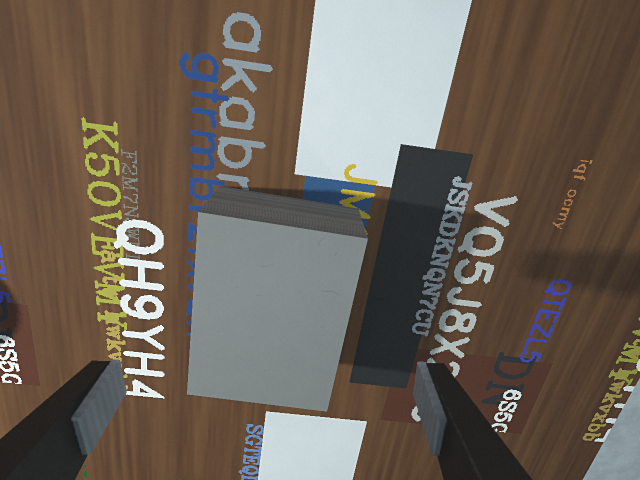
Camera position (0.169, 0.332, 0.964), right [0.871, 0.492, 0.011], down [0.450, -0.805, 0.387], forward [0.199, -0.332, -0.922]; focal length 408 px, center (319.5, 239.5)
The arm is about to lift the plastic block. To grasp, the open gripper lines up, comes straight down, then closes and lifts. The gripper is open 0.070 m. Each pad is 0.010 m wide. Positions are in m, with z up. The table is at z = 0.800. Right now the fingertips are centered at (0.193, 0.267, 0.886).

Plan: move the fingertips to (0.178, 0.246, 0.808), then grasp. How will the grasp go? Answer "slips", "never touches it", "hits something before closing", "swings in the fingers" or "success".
hits something before closing
